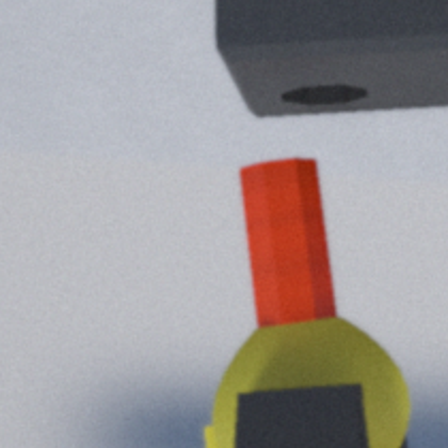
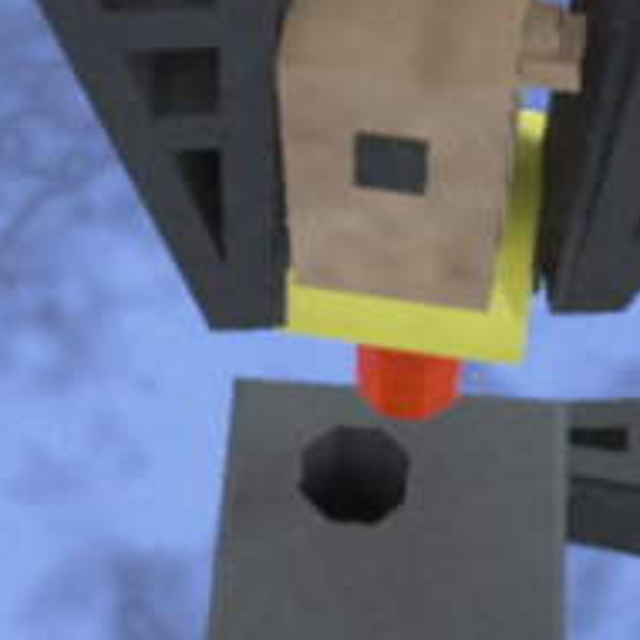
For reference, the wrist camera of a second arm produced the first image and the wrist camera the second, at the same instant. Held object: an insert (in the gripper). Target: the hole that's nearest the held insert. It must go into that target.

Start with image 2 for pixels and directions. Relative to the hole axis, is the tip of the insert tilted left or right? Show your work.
Tip at [408, 377]
30 mm back along its center line: [417, 118]
If it were straight, that would be at [445, 80]
The difference has a component of 24.3 px left
At about 19.2 px/mm, that's 24.3 / 19.2 = 1.3 mm
Its rear end leans asin(1.3 / 30) = 2° that way, so its tip points right
Final answer: right
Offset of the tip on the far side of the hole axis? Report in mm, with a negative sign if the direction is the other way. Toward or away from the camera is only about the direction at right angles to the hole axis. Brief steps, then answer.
Image 2: tip at [408, 377], hole at [355, 474]
Image 1: tip at [277, 164], hole at [324, 95]
Let g be the gap along the axis, d the offset away from image 2's camera, and s the offset to the right in image 2
s ≈ 2.9 mm
In image 2 it looks 6.7 mm out along the axis: 0.48 g + 0.88 d - 0.02 s = 6.7
In image 1 it looks 5.6 mm out along the axis: 0.98 g - 0.22 s = 5.6
Solving: g = 6.4 mm, d = 4.2 mm
Final answer: +4.2
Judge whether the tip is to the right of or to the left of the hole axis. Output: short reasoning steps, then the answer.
Tip at [408, 377], hole at [355, 474]
Gap along the axis ≈ 6.4 mm
Pushed straight in, it lands at [402, 425]
Its miss has a component of 42.0 px right
Scale that way ≈ 14.69 px/mm
Offset = 42.0 / 14.69 = 2.9 mm
Final answer: right
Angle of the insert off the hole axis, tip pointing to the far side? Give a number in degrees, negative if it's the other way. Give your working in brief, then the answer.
If it were straight, the insert would be seen about 32° from end-on
It's seen about 27° from end-on
Its rear end leans 32 - 27 = 5° to the near side, so its tip points to the far side
Final answer: +5
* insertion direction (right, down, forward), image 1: [-0.05, -0.95, 0.30]
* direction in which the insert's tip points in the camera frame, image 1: [-0.14, -0.96, 0.25]
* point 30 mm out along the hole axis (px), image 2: [377, 211]
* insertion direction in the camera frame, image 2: [0.01, 0.52, 0.85]
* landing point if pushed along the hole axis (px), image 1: [274, 90]
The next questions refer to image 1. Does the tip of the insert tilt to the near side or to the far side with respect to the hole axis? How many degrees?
near side, 2°
